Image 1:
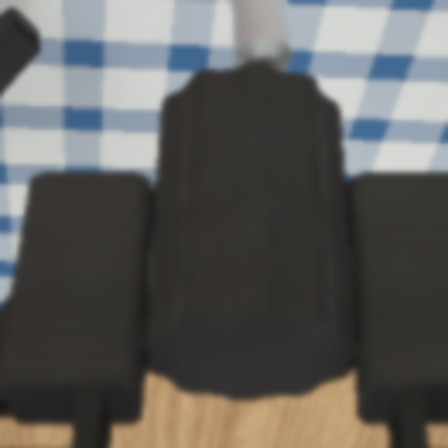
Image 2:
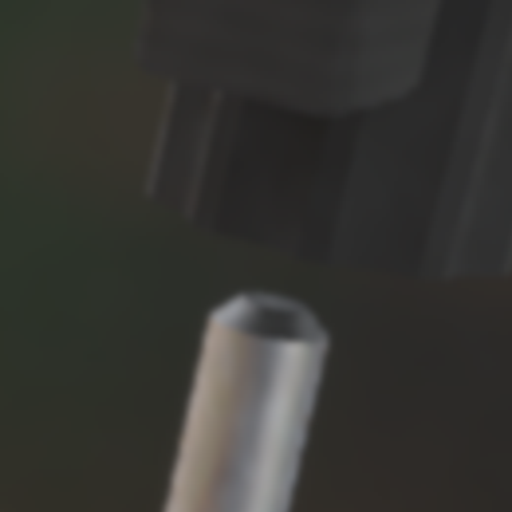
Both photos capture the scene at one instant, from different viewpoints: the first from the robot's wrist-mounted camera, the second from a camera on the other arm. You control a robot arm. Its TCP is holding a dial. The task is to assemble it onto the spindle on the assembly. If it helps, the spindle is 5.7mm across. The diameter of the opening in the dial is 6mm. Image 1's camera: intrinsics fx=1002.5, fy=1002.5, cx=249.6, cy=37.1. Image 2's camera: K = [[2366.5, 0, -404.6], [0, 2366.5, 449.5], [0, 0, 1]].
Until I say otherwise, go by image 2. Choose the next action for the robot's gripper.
Tilt the dial's back end 3° away from the camera, pivoting on its leading end. Move the dial 1.6 mm left and 2.2 mm away from the camera. Then guide it straight on.

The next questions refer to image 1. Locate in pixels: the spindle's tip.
[264, 67]

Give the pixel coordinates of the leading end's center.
[250, 120]

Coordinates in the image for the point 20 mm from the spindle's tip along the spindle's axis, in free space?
[279, 249]

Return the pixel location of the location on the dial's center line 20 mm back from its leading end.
[250, 318]

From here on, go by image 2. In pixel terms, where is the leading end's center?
[329, 222]

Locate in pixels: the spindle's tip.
[275, 302]

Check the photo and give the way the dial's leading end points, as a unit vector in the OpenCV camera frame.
[-0.13, 0.93, 0.35]

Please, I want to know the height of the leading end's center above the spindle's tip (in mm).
4.7 mm

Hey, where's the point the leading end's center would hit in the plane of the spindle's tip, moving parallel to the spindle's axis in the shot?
[306, 317]

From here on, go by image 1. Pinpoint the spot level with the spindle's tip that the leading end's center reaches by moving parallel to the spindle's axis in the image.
[247, 82]
